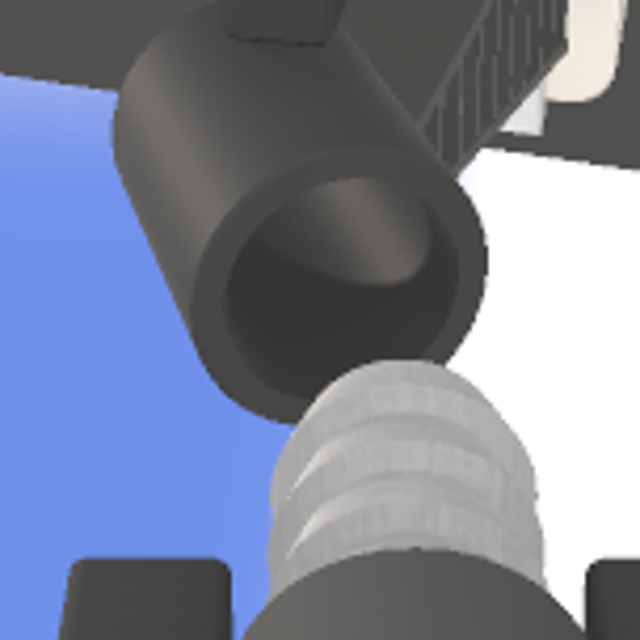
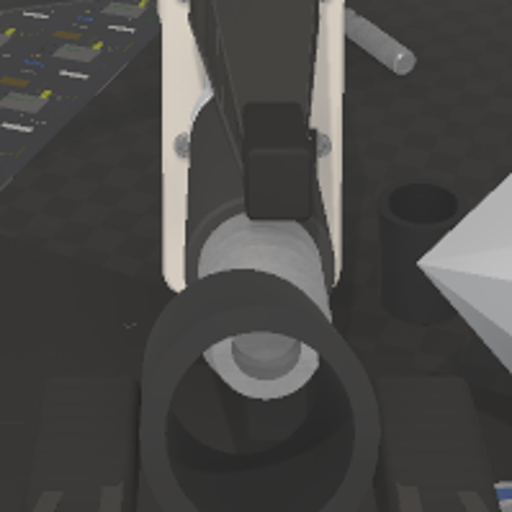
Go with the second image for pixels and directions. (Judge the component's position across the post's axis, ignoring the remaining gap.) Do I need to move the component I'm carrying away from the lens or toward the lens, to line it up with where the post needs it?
I need to move it away from the lens.

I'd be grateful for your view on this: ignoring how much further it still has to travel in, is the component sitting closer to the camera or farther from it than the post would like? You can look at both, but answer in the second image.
closer

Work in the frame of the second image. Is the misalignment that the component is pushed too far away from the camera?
No

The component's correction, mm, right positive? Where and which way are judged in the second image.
3 mm

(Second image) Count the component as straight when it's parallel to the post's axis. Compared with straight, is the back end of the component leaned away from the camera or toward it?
Toward the camera

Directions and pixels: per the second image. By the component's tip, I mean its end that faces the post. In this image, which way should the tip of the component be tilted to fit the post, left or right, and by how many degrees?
Right, 3 degrees

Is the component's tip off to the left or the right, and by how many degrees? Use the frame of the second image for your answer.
The left, 3°

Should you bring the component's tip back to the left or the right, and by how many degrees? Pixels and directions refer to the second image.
The right, 3°
